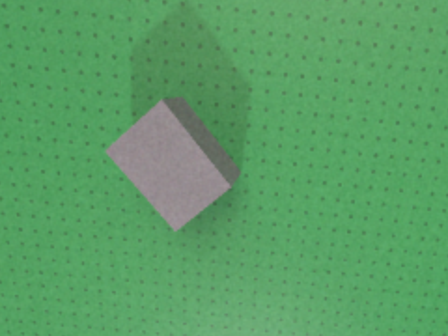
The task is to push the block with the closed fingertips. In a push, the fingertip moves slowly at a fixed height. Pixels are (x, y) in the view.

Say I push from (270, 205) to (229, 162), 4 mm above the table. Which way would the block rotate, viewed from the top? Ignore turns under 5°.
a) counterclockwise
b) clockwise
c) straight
a
